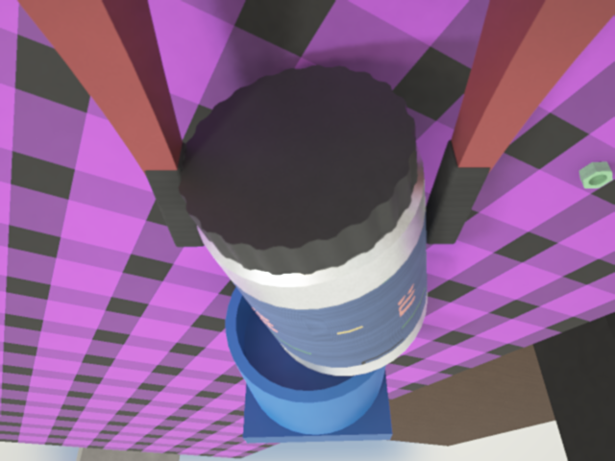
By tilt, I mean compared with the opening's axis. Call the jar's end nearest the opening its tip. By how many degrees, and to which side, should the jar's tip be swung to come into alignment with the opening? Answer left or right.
9 degrees, left

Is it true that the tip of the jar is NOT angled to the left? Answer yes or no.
yes

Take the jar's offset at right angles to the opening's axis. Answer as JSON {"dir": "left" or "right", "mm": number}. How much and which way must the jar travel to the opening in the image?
{"dir": "left", "mm": 15.9}

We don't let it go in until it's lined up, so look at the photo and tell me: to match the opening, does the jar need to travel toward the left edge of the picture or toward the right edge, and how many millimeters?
Toward the left edge, 15.9 mm

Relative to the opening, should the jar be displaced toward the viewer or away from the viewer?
Away from the viewer
